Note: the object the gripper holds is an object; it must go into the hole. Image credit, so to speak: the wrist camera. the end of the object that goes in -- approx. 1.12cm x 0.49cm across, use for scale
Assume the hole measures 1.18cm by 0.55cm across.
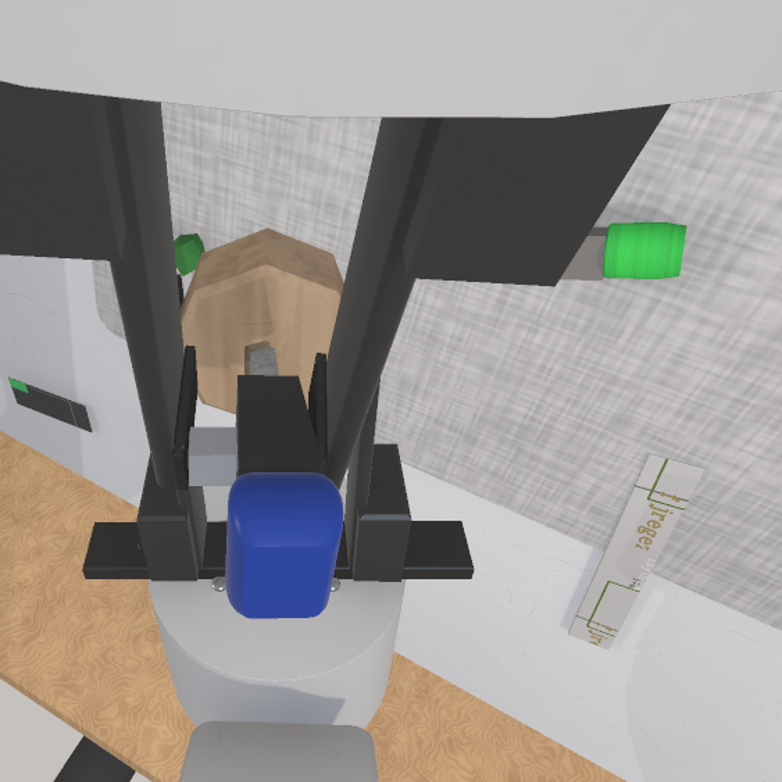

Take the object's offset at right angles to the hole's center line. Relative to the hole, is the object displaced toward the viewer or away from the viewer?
Toward the viewer

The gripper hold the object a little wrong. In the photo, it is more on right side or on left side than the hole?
Right side

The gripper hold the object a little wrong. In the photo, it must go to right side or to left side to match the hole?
Left side

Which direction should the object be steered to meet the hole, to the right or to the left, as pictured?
It should be steered to the left.

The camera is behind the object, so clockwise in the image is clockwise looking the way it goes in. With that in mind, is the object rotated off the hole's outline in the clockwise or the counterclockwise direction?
It's rotated off in the clockwise direction.

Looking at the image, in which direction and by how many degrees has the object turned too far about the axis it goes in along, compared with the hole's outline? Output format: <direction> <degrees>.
clockwise 3.5

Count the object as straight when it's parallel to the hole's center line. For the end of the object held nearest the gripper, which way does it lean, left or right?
right

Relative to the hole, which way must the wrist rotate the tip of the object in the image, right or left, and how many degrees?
Right, 5.0 degrees

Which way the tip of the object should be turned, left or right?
It should be turned to the right.
